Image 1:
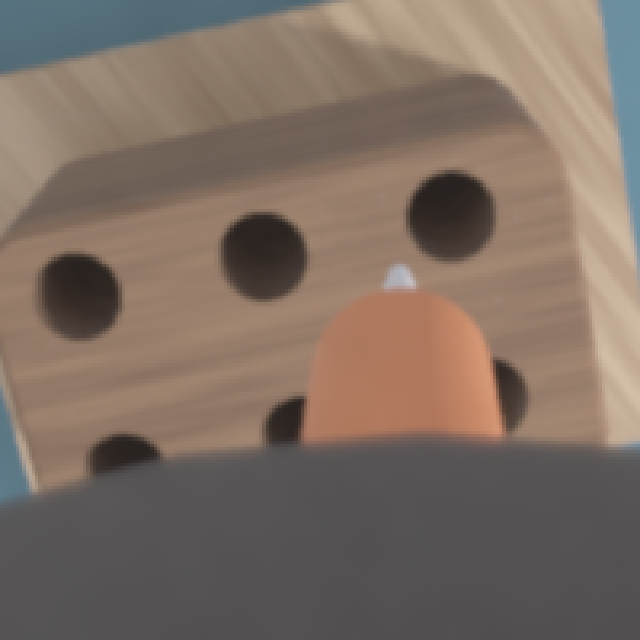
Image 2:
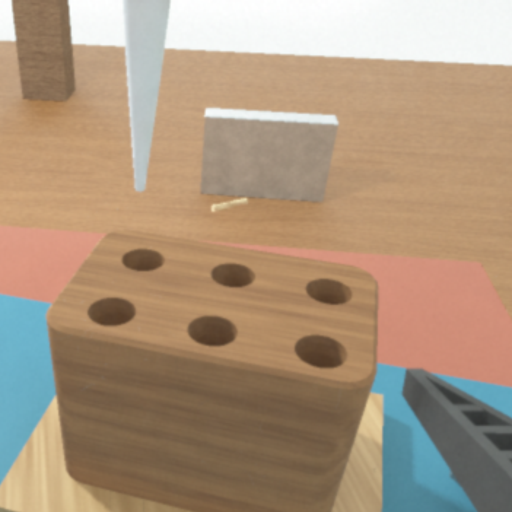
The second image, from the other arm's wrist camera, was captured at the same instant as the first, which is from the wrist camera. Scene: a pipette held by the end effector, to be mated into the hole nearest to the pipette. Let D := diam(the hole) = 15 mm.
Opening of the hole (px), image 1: (451, 217)
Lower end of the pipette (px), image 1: (399, 272)
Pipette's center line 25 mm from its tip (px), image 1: (400, 317)
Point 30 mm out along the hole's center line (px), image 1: (465, 255)
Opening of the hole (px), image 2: (111, 311)
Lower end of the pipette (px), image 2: (140, 189)
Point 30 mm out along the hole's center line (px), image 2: (108, 223)
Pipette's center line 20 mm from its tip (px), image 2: (142, 110)
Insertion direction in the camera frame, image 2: [-0.02, 0.78, 0.63]
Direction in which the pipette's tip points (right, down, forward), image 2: [-0.05, 0.77, 0.63]
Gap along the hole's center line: 43 mm
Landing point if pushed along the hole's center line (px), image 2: (140, 321)
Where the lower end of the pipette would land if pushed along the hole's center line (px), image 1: (388, 215)
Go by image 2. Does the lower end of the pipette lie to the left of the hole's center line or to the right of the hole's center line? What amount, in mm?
9 mm right
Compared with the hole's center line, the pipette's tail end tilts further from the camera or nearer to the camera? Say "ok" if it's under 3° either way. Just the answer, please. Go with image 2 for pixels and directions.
ok
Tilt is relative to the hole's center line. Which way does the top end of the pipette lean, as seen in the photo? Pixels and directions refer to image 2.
Right
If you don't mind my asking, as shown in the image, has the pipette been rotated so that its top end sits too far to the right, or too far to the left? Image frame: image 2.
Its top end sits 2° too far to the right.
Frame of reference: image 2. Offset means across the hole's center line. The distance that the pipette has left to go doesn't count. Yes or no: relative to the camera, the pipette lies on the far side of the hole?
No
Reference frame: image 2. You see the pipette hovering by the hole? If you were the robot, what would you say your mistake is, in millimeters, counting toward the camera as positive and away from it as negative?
+6 mm
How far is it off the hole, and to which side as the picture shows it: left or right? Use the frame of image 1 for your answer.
10 mm to the left
